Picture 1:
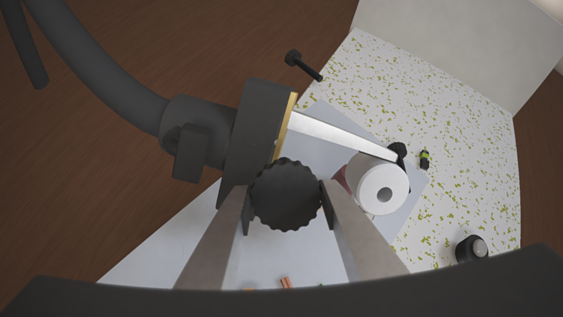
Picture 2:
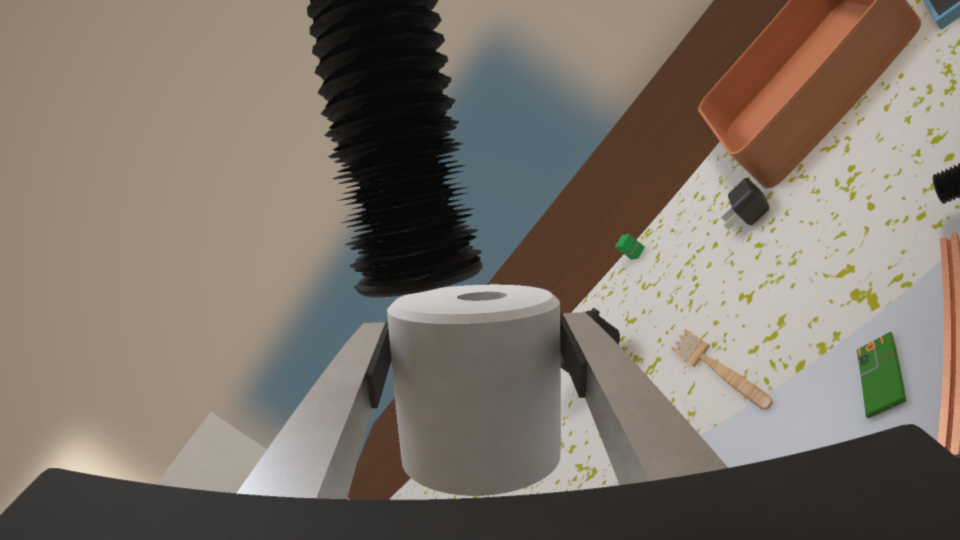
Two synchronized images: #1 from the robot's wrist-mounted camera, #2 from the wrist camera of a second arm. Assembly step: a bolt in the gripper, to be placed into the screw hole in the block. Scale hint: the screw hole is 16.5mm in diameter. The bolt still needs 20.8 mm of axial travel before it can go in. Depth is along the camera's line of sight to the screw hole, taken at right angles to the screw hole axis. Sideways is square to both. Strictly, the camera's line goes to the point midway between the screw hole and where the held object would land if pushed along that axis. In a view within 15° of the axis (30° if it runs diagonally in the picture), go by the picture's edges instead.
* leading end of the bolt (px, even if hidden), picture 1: [284, 166]
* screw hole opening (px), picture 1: [384, 194]
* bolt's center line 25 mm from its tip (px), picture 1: [284, 172]
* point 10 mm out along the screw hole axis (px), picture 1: [388, 199]
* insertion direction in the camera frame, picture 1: [-0.01, -0.29, 0.96]
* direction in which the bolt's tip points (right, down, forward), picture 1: [0.00, -0.16, 0.99]
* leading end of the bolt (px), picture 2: [420, 280]
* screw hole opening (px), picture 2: [482, 296]
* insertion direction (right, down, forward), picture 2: [0.05, 0.99, 0.12]
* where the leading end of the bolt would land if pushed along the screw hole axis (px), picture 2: [432, 439]
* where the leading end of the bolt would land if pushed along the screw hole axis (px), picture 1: [283, 158]
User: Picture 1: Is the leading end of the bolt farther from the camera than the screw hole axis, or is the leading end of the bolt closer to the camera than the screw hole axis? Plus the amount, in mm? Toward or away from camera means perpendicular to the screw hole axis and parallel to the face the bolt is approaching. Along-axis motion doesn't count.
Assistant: 80.5 mm closer
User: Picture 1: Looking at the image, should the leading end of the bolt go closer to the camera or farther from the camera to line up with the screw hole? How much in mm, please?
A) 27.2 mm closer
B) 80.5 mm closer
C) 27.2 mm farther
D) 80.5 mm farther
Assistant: D
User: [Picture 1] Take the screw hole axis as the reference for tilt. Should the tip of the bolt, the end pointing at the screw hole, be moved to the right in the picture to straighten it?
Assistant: Yes
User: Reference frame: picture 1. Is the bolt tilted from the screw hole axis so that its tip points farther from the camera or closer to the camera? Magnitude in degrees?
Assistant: 7 deg farther
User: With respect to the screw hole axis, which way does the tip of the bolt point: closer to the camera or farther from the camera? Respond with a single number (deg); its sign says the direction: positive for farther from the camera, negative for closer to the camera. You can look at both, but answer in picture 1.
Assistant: 7
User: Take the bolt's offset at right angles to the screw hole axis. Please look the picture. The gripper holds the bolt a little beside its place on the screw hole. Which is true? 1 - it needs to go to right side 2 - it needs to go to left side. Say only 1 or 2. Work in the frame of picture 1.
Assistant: 1
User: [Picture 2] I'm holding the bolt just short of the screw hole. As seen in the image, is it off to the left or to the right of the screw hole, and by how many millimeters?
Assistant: To the left, 10.7 mm
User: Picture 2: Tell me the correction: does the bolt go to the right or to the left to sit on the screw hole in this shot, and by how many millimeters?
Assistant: To the right, 10.7 millimeters
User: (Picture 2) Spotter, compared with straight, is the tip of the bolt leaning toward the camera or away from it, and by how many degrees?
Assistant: Away from the camera, 2°
